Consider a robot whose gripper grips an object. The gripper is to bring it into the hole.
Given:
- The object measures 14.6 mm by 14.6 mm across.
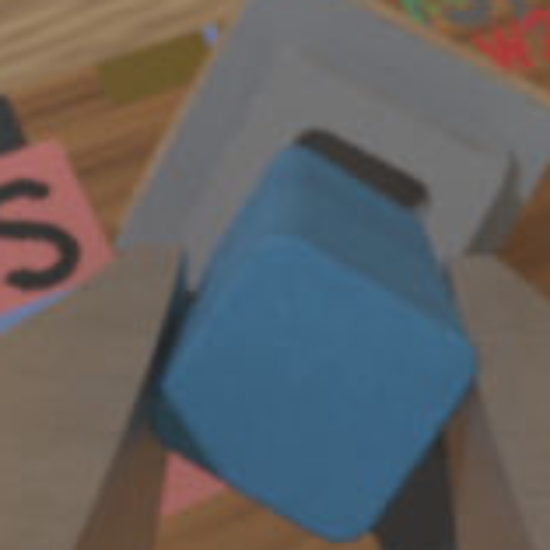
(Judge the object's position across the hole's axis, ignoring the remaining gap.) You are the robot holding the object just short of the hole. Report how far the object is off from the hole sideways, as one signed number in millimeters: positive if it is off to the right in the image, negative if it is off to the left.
-2.0 mm

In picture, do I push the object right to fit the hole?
Yes

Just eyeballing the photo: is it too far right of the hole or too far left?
It's too far left.

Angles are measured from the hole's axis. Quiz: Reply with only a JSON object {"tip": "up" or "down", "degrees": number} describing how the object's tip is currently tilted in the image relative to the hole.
{"tip": "down", "degrees": 3.0}

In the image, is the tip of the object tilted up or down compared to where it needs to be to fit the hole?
down

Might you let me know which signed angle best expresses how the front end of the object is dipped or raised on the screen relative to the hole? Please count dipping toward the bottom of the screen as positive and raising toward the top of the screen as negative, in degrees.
+3.0°

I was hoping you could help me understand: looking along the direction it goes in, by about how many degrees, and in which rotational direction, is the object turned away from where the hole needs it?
3.9° clockwise

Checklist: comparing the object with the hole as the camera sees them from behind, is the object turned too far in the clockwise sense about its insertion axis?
Yes

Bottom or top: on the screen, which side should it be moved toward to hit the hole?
bottom

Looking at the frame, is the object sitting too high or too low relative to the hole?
Too high

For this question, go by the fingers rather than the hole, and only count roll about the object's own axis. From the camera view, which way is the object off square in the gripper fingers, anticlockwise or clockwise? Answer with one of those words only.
clockwise
